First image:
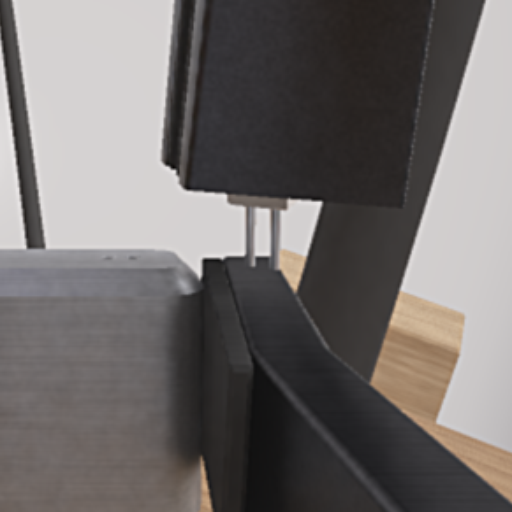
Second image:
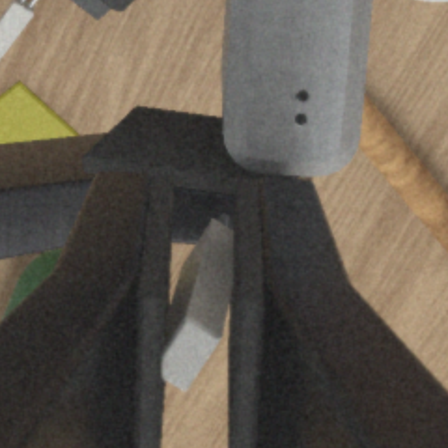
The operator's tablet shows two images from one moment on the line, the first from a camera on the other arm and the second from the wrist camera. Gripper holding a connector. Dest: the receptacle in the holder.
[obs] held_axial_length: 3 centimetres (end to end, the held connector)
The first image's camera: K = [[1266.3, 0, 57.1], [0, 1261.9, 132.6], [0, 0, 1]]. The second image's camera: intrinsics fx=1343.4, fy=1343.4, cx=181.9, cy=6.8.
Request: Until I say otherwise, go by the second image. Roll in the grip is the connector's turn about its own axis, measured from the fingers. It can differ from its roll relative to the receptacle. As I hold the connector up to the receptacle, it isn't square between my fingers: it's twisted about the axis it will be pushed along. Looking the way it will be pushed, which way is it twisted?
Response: Clockwise
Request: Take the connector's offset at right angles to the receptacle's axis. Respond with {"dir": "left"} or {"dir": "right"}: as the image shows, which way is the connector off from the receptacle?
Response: {"dir": "left"}
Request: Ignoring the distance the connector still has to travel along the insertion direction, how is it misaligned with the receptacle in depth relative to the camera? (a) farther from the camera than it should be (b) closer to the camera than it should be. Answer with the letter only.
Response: a
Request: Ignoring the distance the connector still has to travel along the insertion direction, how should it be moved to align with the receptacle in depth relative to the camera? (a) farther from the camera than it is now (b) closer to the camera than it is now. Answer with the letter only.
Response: b
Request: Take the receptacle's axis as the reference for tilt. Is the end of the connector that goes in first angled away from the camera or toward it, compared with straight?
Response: away
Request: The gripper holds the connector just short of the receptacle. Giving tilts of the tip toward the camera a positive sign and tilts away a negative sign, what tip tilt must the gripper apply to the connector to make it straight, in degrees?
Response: +2°
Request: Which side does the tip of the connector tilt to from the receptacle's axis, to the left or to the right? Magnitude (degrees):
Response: Right, 6°
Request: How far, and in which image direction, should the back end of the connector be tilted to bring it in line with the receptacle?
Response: 6° to the right
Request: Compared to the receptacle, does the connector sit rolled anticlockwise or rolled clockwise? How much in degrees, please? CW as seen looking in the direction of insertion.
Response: Clockwise, 28°
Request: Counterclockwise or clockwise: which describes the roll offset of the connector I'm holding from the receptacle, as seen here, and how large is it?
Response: Clockwise, 28°.
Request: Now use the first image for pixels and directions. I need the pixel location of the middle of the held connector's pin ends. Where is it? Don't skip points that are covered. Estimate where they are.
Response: (262, 266)
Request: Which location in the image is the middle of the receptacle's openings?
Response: (120, 257)
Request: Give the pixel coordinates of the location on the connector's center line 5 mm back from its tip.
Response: (262, 217)
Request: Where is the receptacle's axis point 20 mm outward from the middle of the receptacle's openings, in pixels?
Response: (121, 66)
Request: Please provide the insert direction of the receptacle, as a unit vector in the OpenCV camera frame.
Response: [0.00, 1.00, 0.10]
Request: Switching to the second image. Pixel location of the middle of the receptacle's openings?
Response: (301, 108)
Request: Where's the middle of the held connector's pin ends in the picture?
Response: (218, 227)
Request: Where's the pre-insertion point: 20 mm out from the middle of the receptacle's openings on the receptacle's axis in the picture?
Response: (317, 175)
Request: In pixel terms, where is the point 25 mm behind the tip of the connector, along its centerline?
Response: (192, 330)
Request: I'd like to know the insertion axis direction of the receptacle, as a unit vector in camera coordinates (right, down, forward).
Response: [0.02, -0.23, 0.97]
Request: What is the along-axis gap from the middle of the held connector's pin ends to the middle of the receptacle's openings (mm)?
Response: 0.6 mm
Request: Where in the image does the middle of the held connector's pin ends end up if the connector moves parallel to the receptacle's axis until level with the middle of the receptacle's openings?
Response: (218, 225)
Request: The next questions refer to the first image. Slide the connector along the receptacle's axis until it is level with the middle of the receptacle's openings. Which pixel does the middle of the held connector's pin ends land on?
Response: (262, 272)
